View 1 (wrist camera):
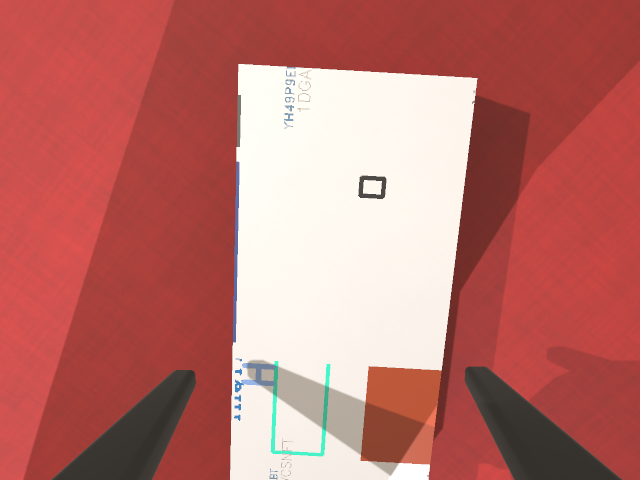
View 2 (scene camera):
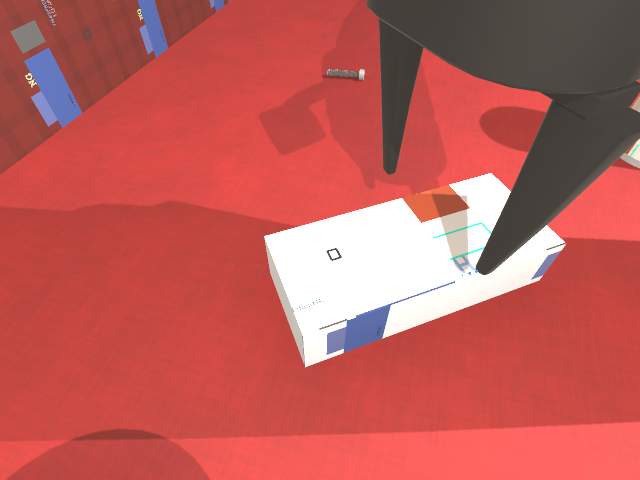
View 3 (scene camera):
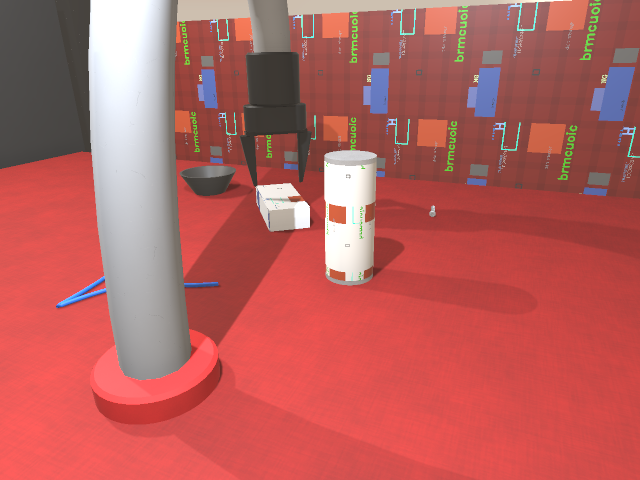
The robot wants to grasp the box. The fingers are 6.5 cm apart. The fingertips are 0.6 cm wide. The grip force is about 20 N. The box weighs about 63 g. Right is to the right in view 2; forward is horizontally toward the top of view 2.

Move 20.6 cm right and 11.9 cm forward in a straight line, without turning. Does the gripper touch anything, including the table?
Yes
